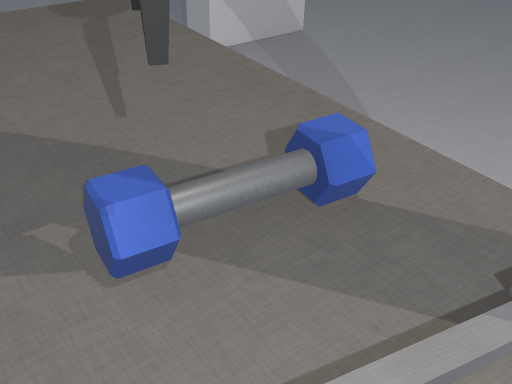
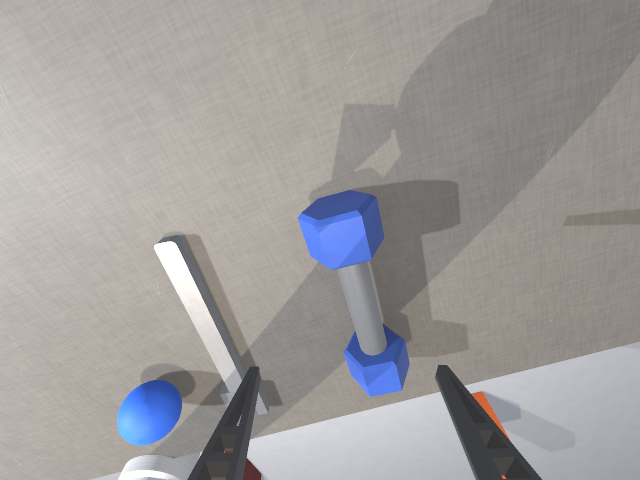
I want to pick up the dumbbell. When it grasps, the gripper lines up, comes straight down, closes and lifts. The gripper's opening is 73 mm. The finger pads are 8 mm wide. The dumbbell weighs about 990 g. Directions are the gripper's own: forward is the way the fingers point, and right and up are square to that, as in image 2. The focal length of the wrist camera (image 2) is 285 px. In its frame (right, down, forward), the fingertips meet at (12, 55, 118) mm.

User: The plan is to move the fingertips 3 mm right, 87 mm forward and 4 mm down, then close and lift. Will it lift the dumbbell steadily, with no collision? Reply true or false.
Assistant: false
